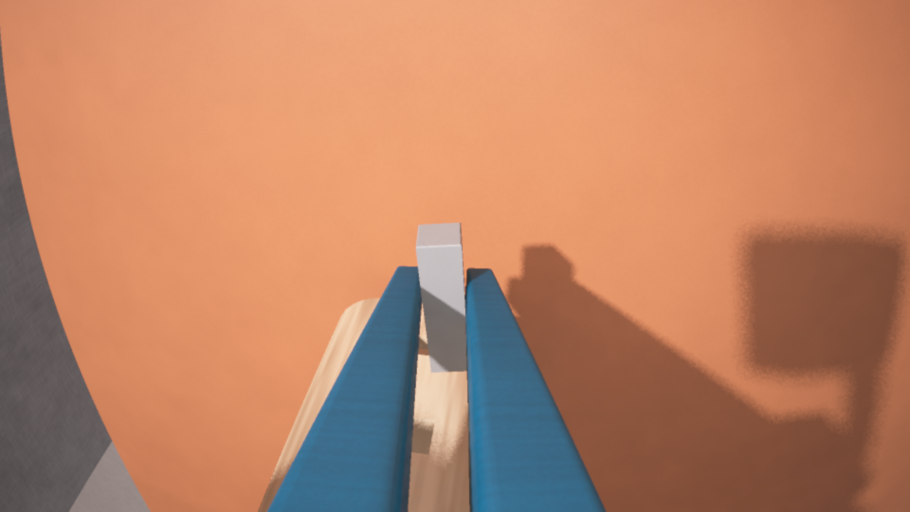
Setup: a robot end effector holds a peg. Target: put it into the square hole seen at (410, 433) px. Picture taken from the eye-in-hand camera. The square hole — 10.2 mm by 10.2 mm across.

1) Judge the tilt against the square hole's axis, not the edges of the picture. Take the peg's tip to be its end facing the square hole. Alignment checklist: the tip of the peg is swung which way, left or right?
right
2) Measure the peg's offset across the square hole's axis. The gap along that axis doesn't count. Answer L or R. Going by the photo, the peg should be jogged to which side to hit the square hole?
L
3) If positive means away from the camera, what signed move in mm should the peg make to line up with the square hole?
-17 mm
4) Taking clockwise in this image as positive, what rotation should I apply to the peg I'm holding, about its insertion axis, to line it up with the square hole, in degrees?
+7°
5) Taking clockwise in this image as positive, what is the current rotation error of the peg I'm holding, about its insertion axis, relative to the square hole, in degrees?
-7°
